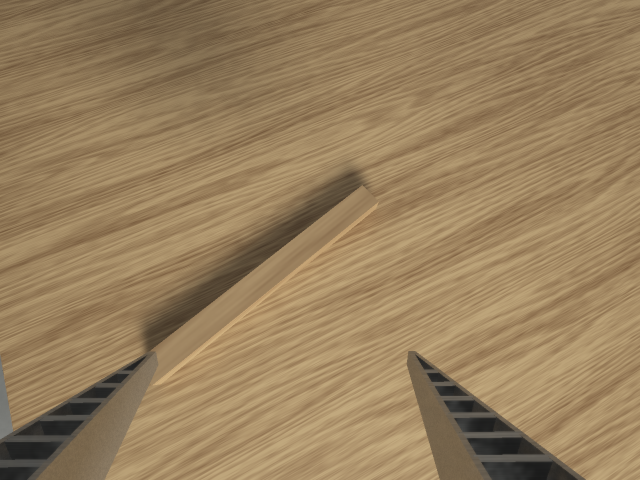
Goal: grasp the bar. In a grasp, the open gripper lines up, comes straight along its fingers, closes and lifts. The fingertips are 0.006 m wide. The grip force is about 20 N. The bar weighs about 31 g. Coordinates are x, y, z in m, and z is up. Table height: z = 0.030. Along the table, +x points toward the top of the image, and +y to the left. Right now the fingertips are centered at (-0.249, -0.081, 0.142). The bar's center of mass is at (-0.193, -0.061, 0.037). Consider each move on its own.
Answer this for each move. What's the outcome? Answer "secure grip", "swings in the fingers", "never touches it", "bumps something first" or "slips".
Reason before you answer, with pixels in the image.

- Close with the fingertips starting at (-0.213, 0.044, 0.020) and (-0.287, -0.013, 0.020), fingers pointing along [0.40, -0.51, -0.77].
Open fingertips: (129, 306) and (195, 417)
Their height above the table: -0.010 m
Way in: a finger hits the table at (174, 432).
Answer: bumps something first

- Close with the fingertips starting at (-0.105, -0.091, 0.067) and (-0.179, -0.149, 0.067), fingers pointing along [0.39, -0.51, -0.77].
Open fingertips: (312, 150) and (397, 246)
Their height above the table: 0.037 m
Way in: clear.
Between the pads: nothing. They close 0.028 m short of it.
Answer: never touches it

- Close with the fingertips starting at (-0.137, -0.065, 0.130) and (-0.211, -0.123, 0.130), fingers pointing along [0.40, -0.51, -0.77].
Open fingertips: (263, 130) and (381, 268)
Their height above the table: 0.100 m
Way in: clear.
Between the pads: nothing. They close 0.131 m to the side of it.
Answer: never touches it
